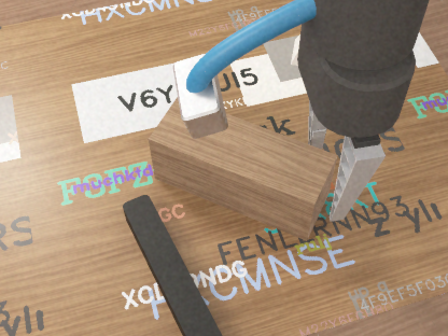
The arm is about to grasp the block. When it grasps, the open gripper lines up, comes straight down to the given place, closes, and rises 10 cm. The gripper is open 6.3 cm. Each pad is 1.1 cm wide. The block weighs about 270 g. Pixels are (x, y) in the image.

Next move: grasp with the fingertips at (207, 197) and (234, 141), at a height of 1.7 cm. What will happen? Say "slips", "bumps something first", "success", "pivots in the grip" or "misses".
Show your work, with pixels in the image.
Way in: clear.
The fingers overlap it by 4.2 cm from their tips.
Width at the pads: 5.2 cm
Once gripped, the pads press on it head-on.
Weight: about 270 g
Center of mass: (241, 167), 1.9 cm horizontally from the middle of where it's gripped
The pads can hold that.
Answer: success
